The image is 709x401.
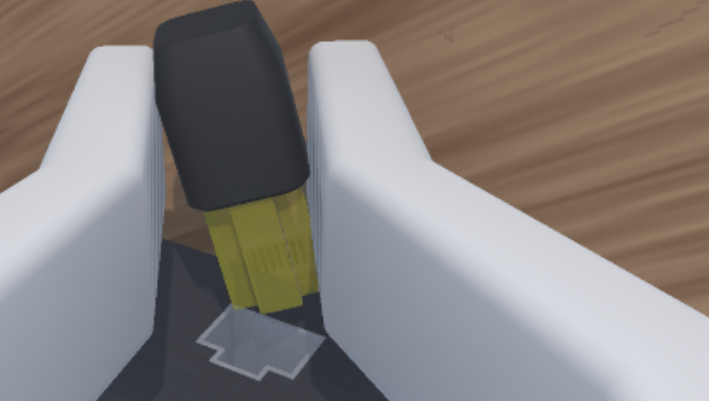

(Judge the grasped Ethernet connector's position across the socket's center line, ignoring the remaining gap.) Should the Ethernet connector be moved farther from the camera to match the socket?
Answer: No
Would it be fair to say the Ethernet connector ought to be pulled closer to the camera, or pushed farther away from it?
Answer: pulled
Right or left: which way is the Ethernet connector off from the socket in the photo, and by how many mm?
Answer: Right, 2.4 mm
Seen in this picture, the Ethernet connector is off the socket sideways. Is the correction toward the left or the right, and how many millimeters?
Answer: Toward the left, 2.4 mm
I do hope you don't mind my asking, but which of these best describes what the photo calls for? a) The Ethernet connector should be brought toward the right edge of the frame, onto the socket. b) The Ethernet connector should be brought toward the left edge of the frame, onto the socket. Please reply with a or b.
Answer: b
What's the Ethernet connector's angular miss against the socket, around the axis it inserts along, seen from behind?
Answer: 31 degrees counterclockwise
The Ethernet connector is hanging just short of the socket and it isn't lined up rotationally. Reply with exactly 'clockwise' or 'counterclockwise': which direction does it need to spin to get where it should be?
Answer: clockwise
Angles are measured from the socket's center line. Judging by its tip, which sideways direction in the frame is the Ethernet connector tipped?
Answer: Right
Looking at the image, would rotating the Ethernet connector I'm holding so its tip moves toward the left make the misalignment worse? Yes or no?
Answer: No
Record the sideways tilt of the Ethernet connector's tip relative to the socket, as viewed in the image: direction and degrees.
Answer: Right, 14°
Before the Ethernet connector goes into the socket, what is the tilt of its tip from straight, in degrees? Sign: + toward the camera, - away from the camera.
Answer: +6°
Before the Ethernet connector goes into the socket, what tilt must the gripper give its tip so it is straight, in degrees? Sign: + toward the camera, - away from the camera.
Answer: -6°
